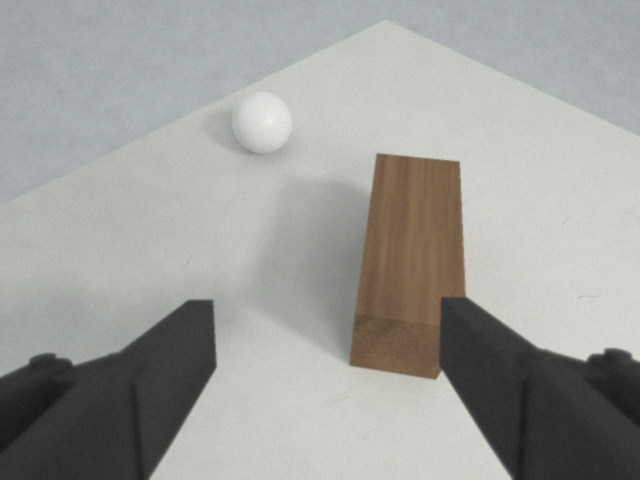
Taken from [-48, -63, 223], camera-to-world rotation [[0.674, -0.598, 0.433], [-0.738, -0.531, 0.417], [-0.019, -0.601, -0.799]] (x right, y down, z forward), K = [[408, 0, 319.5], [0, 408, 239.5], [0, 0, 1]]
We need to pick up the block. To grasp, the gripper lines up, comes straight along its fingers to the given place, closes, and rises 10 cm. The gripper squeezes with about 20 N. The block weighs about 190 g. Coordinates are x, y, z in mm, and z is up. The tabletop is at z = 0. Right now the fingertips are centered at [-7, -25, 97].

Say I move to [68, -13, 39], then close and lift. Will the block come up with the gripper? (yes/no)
yes

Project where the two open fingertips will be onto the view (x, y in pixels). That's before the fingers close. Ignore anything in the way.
[335, 268] and [474, 266]

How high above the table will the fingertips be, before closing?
39 mm

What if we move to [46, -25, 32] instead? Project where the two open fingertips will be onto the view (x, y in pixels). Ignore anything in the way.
[324, 315] and [469, 313]

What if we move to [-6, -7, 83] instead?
[196, 320] and [393, 318]

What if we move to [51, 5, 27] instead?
[290, 281] and [422, 279]

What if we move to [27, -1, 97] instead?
[245, 236] and [435, 233]

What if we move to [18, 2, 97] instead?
[221, 244] and [414, 242]

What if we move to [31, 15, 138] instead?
[200, 128] and [425, 124]

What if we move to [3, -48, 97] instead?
[286, 359] and [521, 357]
